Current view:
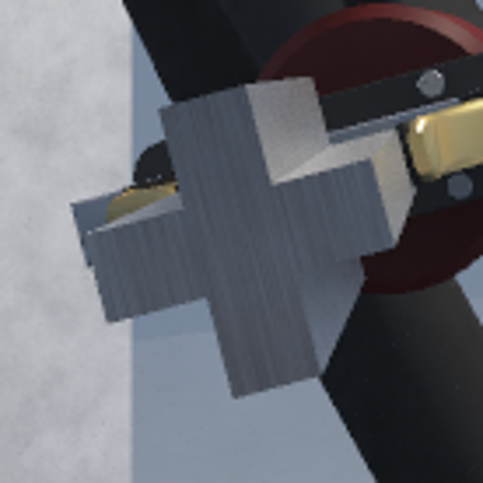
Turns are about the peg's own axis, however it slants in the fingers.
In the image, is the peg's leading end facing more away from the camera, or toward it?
toward
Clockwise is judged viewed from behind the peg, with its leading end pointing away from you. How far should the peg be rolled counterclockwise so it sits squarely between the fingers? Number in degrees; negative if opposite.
0
